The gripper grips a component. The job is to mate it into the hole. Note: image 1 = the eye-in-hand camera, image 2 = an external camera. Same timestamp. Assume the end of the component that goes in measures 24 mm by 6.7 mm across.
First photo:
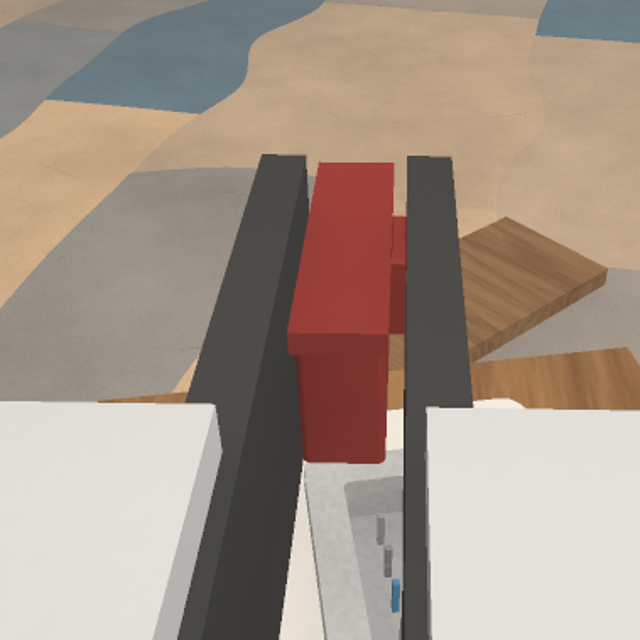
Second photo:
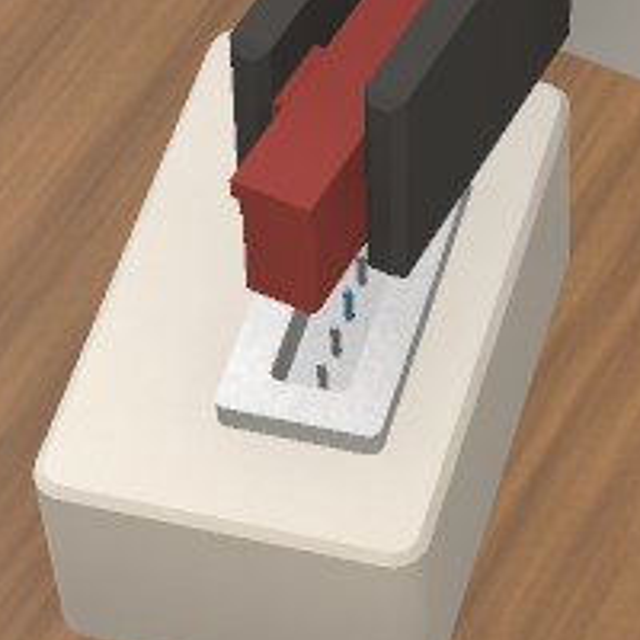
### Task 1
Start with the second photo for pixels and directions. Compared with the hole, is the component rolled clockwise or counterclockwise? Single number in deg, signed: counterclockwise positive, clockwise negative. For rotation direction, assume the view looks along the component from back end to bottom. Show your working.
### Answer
Across its bottom, its midline runs from (312, 191) to (383, 219)
Matched to the hole, that would run from (309, 197) to (386, 213)
So it's rolled about 12° clockwise
So: -12
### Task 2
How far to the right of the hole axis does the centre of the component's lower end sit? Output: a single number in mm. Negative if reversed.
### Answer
0.7
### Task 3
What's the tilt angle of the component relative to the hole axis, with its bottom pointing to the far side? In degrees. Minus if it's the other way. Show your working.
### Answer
Bottom at (348, 205)
10 mm back along its center line: (346, 125)
If it were straight, that would be at (341, 127)
The difference has a component of 2.0 px to the far side
At about 9.26 px/mm, that's 2.0 / 9.26 = 0.2 mm
Its back end leans asin(0.2 / 10) = 1° that way, so its bottom points to the near side
So: -1
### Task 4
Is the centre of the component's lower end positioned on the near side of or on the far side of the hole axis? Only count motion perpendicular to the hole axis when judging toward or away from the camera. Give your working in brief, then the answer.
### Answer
The second photo: bottom at (348, 205), hole at (346, 279)
The first photo: bottom at (352, 365), hole at (396, 572)
Let g be the gap along the axis, d the offset away from the second photo's camera, and s the offset to the right in the second photo
s ≈ 0.7 mm
In the second photo it looks 6.2 mm out along the axis: 0.62 g + 0.78 d = 6.2
In the first photo it looks 17.5 mm out along the axis: 0.61 g - 0.66 d - 0.43 s = 17.5
Solving: g = 20.3 mm, d = -8.2 mm
So: near side
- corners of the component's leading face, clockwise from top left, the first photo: (326, 287), (390, 288), (385, 466), (302, 465)
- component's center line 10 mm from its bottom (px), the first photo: (349, 277)
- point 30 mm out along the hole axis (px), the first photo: (407, 324)
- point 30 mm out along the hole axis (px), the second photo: (327, 56)
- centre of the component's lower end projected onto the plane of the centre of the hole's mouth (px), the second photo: (359, 350)
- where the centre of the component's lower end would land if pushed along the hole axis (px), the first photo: (351, 517)
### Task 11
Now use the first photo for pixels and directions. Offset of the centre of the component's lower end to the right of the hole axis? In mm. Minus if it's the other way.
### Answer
-4.7
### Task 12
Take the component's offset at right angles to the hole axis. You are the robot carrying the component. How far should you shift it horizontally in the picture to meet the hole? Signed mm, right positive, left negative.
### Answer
+4.7 mm
